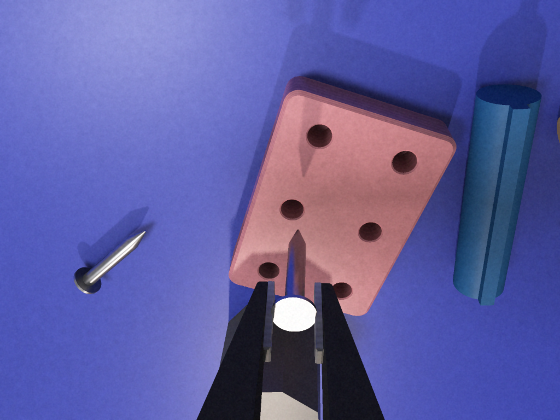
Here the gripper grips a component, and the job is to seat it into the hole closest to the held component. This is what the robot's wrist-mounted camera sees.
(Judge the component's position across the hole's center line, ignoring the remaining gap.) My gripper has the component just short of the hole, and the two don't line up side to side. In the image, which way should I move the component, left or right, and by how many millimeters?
Left, 2 mm

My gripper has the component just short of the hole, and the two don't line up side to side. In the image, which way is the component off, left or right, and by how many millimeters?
Right, 2 mm
